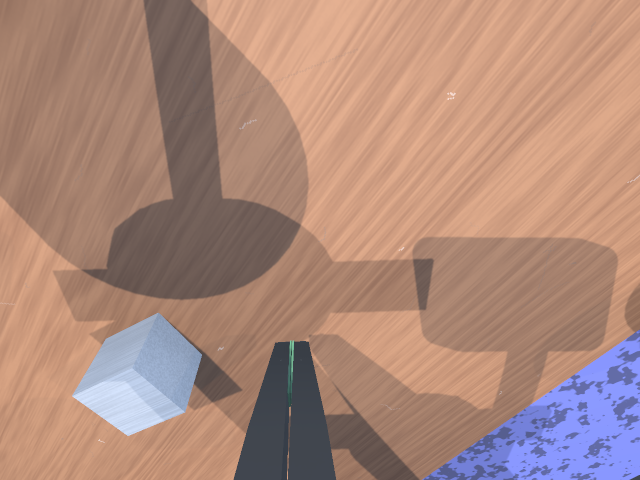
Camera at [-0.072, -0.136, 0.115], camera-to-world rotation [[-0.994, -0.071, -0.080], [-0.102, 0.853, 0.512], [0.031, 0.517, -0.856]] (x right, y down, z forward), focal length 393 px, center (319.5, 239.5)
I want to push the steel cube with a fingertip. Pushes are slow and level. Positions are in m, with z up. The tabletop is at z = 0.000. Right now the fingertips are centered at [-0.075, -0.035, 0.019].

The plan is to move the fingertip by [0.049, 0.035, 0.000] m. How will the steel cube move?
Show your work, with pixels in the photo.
The push goes from [292, 347] to [156, 406].
In the photo, it goes mostly left.
The center of mass is at [143, 373]. Projected to the push's height, it's at [138, 385].
The push's line passes below the center of mass.
Pushing left, below the center of mass, turns it clockwise.
Answer: It slides, and turns clockwise by about 55° (seen from above).
